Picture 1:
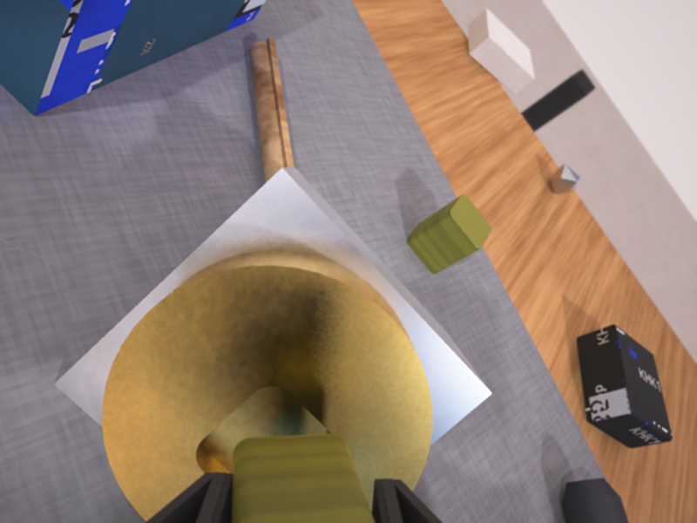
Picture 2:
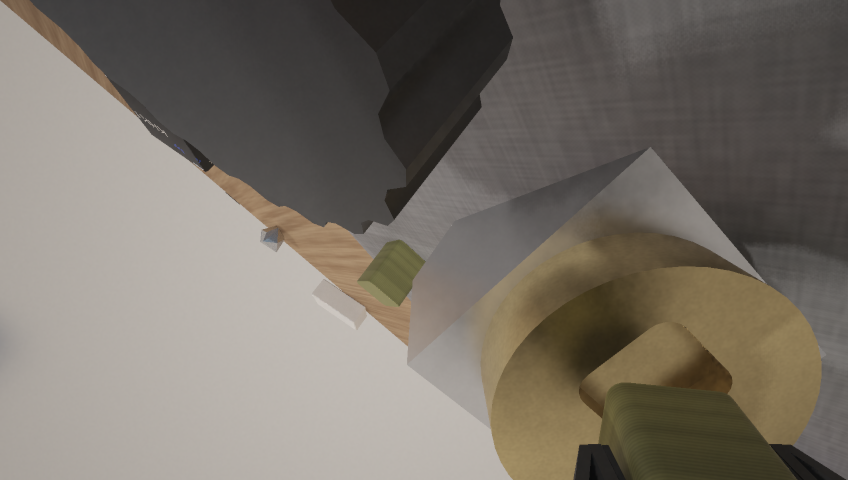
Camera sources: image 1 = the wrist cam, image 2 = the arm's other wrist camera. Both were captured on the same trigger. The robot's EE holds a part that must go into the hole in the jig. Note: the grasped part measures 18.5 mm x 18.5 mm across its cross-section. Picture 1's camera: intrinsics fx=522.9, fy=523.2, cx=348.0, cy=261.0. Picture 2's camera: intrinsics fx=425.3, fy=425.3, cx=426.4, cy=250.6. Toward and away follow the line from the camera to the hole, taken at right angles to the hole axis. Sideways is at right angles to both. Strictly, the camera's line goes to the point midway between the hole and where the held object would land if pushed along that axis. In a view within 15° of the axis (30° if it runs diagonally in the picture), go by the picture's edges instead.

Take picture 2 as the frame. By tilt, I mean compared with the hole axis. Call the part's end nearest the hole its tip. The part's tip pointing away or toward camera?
away

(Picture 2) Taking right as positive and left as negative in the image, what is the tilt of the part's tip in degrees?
6°

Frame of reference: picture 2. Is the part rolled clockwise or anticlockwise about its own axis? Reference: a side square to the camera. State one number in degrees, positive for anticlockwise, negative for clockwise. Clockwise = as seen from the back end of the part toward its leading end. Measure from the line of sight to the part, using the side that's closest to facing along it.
-30

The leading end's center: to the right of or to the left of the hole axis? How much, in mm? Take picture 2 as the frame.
Left, 3.7 mm
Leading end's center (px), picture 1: (289, 484)
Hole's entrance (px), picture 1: (271, 456)
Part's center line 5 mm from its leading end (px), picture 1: (292, 505)
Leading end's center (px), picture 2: (661, 435)
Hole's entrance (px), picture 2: (655, 387)
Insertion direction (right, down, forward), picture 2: [0.00, -0.37, 0.93]
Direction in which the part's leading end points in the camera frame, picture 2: [0.17, -0.31, 0.94]
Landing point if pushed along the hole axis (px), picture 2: (632, 392)
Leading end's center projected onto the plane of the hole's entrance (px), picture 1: (292, 452)
